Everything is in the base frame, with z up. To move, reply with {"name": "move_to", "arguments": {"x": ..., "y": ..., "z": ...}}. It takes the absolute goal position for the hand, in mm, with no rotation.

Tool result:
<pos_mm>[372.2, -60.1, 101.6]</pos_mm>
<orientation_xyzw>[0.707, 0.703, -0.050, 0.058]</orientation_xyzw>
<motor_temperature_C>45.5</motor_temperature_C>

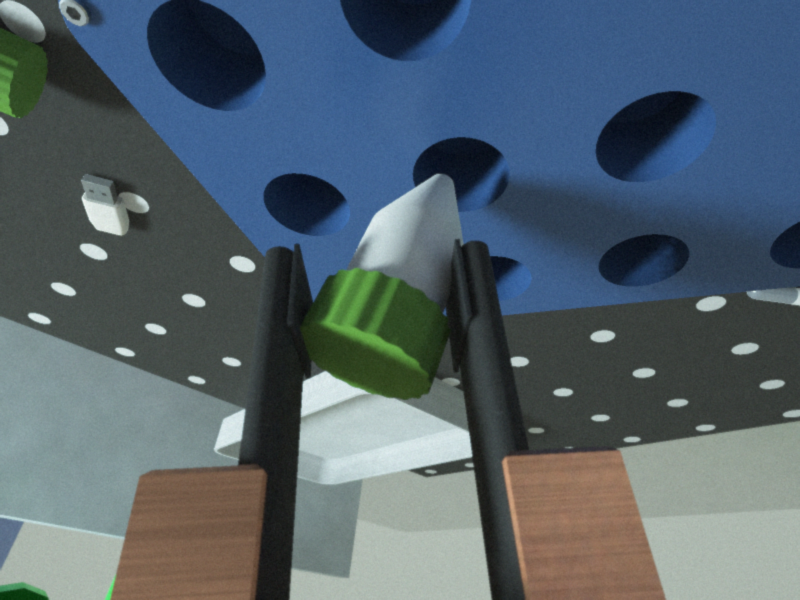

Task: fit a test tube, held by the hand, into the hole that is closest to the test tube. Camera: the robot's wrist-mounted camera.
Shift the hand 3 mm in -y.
{"name": "move_to", "arguments": {"x": 372.2, "y": -63.1, "z": 101.6}}

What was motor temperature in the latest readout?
45.5 C

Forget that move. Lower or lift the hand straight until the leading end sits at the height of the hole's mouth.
{"name": "move_to", "arguments": {"x": 372.2, "y": -60.1, "z": 99.4}}
